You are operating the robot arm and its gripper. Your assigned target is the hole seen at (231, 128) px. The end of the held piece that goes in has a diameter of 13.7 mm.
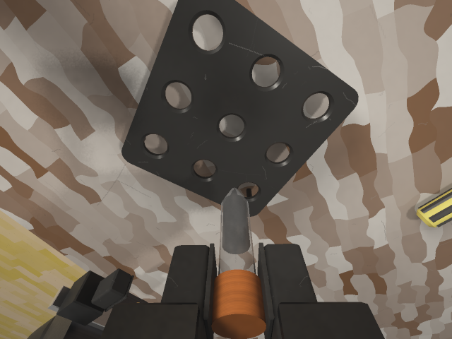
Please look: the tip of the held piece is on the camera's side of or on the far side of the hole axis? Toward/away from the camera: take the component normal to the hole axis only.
Far side
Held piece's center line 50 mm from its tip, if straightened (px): (236, 274)
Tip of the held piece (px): (234, 190)
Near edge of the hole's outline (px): (231, 115)

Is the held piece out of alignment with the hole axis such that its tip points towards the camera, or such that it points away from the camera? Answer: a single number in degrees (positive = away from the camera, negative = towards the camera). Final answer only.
0

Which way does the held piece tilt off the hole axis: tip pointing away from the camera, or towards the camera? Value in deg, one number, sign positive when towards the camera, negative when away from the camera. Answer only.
0
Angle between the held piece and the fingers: 0°
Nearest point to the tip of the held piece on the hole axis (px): (232, 154)
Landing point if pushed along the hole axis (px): (233, 158)
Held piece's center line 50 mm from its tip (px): (237, 274)
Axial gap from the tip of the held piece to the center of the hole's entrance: 35.5 mm

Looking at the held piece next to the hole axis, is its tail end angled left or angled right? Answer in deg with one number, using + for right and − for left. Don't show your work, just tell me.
0
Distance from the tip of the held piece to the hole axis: 22.1 mm
